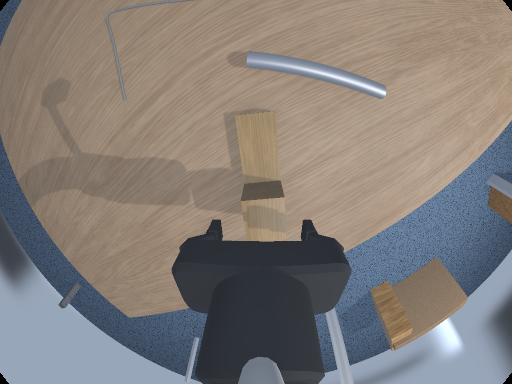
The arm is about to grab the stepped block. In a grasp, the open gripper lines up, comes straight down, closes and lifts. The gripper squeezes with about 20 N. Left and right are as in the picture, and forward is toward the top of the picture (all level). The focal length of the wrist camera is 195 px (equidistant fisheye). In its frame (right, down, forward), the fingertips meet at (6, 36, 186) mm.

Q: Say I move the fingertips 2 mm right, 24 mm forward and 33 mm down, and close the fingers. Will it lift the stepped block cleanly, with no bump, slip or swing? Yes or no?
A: Yes
